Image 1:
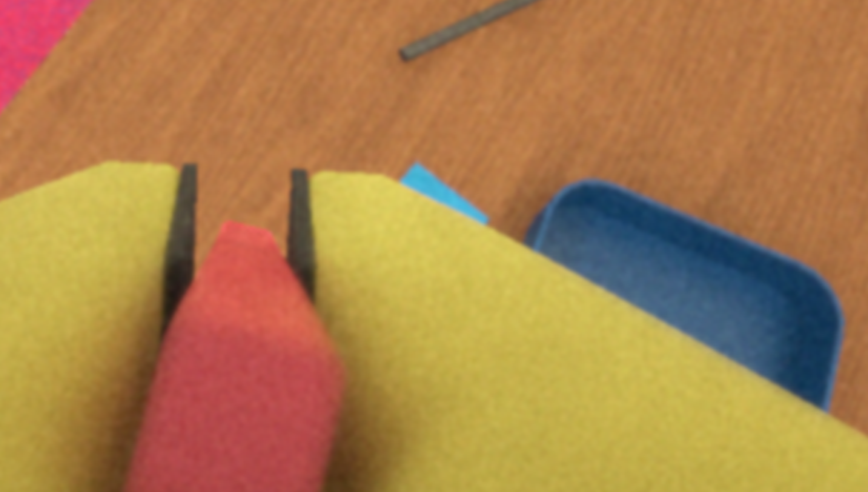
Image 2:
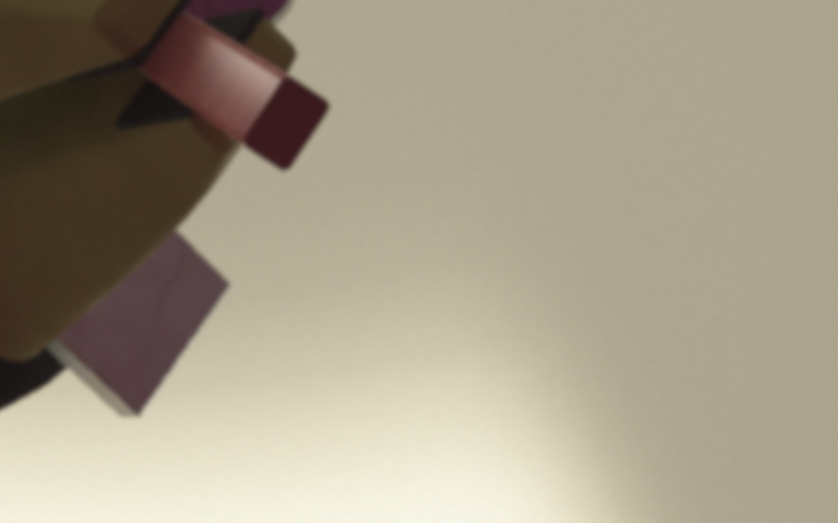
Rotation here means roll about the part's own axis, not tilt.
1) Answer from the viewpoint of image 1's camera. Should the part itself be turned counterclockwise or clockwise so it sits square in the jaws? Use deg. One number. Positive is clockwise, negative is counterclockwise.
-11.6
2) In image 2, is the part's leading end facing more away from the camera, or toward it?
Toward
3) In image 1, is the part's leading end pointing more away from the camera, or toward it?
Away
